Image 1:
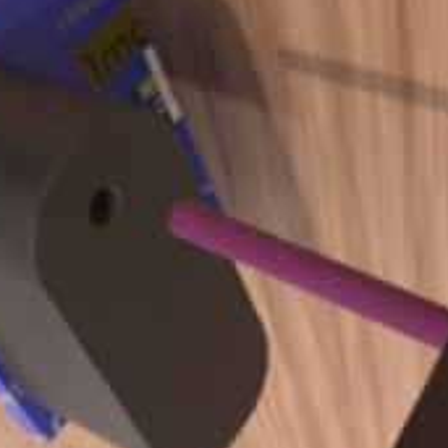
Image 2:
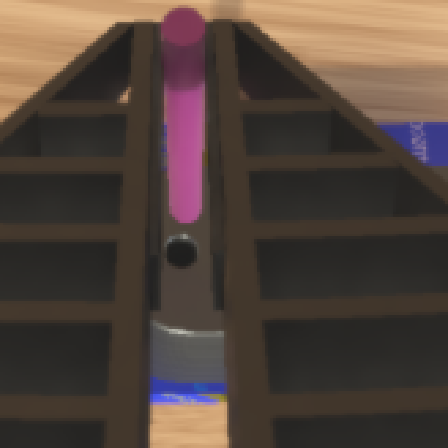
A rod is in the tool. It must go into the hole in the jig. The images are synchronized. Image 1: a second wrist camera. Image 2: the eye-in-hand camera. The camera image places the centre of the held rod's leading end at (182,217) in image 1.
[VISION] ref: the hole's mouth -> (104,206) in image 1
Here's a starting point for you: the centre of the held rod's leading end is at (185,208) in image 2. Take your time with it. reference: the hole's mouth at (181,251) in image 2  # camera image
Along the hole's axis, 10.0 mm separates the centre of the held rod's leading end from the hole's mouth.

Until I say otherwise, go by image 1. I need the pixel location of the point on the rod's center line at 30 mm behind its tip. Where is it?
(397,308)
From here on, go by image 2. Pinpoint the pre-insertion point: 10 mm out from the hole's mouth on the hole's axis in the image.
(185,225)
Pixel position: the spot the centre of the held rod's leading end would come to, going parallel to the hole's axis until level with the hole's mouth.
(181,234)
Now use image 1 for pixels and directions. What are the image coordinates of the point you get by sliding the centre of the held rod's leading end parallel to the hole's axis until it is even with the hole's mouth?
(119,191)
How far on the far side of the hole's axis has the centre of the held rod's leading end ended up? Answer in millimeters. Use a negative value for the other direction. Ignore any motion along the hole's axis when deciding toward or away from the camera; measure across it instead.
1.2
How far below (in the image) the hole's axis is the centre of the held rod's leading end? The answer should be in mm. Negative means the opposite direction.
-2.2
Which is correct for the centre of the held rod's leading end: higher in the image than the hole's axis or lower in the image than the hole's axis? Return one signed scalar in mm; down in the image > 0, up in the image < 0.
-2.2
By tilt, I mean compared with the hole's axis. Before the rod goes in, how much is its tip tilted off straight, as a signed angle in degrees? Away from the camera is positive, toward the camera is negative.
+5°
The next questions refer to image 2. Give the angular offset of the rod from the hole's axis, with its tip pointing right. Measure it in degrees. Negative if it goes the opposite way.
3
